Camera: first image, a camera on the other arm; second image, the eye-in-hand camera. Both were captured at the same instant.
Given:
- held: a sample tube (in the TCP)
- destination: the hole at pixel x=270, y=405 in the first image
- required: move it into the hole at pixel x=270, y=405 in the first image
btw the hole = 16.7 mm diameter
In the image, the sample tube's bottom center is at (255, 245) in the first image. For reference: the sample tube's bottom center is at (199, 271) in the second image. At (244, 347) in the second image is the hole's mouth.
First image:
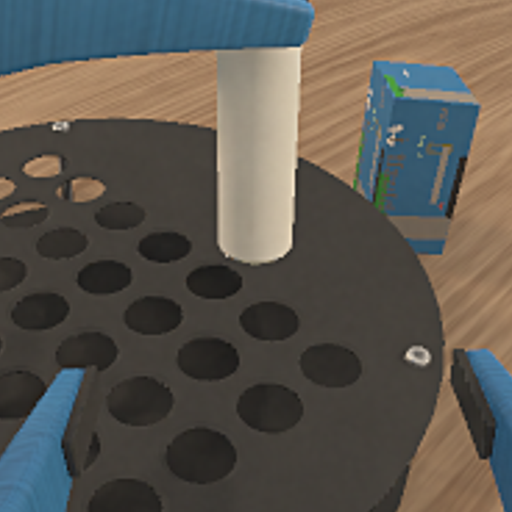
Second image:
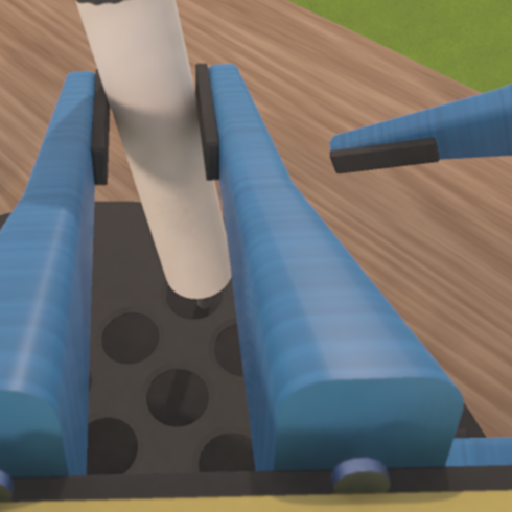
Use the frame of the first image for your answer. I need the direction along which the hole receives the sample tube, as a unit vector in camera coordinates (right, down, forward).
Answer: [-0.05, 0.64, 0.76]
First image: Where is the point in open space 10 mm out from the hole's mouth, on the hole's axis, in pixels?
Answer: (273, 377)
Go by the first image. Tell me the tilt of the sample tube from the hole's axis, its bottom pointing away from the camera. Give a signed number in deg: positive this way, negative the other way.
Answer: -3
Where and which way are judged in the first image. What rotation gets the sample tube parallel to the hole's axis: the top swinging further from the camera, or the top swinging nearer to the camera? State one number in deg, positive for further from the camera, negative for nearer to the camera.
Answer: -3
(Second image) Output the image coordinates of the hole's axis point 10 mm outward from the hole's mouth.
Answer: (242, 327)
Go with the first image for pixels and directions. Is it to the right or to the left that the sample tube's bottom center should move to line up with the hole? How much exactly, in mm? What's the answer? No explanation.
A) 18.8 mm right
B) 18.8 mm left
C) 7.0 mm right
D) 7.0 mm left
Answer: C
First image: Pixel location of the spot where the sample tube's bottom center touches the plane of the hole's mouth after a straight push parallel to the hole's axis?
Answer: (244, 381)
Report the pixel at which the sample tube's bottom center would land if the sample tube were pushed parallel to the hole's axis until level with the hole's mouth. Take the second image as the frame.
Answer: (213, 366)
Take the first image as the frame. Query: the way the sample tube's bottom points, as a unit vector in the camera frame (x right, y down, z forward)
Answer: [0.00, 0.69, 0.72]
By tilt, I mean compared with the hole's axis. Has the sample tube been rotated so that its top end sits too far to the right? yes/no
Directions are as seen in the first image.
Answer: no
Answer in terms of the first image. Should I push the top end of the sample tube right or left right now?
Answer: Right
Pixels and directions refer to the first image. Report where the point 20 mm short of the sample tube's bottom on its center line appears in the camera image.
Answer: (256, 163)
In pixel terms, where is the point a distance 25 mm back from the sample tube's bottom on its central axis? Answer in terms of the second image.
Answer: (181, 205)
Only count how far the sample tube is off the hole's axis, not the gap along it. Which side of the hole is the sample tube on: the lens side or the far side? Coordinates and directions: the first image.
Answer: the far side
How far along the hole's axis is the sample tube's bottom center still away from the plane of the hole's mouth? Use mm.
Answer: 42.8 mm
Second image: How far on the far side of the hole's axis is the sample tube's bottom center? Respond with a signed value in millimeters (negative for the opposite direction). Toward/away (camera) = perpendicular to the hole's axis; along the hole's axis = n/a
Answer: -4.8
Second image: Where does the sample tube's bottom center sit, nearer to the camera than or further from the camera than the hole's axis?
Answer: Nearer
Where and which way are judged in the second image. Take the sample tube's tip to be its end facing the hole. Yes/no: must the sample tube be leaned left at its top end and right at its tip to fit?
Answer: no
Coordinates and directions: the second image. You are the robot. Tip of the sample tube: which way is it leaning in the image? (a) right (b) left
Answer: a
